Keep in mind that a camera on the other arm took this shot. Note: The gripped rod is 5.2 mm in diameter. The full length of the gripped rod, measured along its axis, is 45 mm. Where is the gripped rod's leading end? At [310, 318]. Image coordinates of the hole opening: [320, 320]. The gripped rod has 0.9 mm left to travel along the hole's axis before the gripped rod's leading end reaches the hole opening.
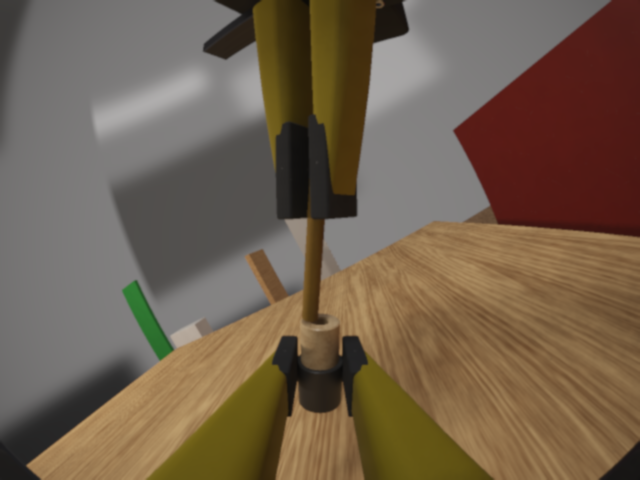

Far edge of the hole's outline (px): [319, 317]
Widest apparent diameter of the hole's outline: 17 px
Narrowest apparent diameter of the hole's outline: 7 px
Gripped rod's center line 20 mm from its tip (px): [313, 258]
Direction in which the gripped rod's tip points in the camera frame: [-0.07, 0.98, 0.17]
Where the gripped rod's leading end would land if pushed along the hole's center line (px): [310, 321]
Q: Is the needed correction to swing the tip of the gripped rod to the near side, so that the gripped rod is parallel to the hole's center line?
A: Yes
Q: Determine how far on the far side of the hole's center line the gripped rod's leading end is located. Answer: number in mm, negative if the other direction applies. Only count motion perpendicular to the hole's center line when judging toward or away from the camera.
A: 0
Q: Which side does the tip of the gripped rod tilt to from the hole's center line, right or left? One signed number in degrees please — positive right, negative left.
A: -4
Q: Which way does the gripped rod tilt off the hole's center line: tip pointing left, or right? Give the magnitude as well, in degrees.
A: 4 deg left
